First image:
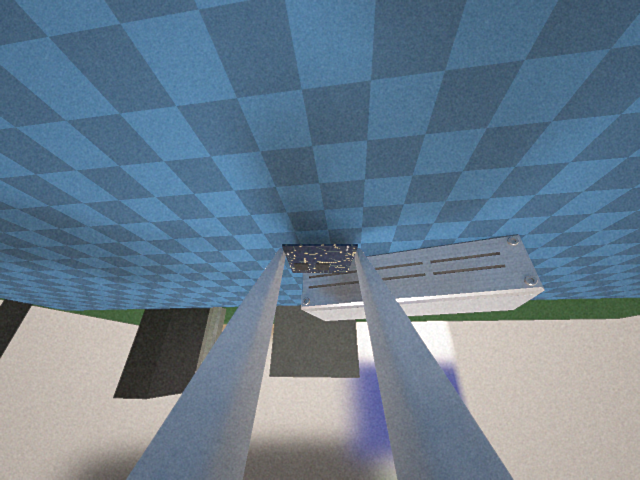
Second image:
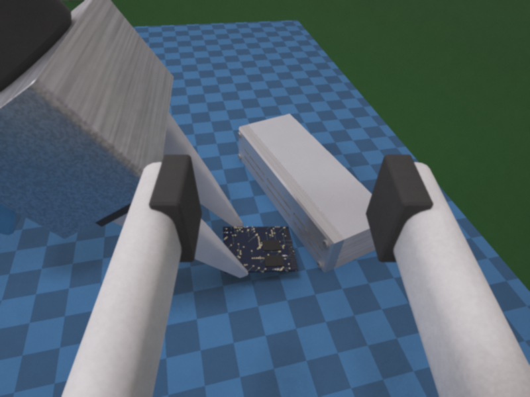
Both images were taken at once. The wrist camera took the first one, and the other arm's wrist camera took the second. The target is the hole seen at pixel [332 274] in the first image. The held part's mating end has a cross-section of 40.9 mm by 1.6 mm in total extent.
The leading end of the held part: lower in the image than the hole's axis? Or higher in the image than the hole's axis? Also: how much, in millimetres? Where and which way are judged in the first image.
Lower, 3 mm

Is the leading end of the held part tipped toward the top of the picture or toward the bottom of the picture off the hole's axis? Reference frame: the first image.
Up

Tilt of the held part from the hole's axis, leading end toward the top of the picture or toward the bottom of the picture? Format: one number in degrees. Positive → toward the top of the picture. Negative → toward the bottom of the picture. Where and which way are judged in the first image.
5.2

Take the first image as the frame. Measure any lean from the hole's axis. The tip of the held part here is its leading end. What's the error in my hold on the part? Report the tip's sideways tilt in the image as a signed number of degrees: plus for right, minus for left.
-21.0°

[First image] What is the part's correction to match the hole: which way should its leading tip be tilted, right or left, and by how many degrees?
Right, 21.0 degrees
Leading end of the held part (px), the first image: (320, 271)
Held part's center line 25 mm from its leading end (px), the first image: (320, 261)
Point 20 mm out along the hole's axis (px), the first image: (324, 265)
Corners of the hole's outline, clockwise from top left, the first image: (309, 276), (358, 269), (358, 272), (308, 278)
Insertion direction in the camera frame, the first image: [0.36, 0.45, 0.82]
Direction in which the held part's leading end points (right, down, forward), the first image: [0.00, 0.40, 0.92]
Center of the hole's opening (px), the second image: (306, 238)
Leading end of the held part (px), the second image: (292, 247)
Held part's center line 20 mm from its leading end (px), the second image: (267, 248)
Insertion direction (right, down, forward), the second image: [0.88, -0.31, 0.35]
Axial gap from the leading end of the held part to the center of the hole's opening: 16 mm
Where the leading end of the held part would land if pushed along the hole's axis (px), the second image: (310, 240)
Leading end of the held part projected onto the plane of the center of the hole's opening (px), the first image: (327, 278)

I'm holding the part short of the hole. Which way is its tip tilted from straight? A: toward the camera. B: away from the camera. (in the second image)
A

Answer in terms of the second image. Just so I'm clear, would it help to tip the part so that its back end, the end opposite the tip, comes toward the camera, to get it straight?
Yes
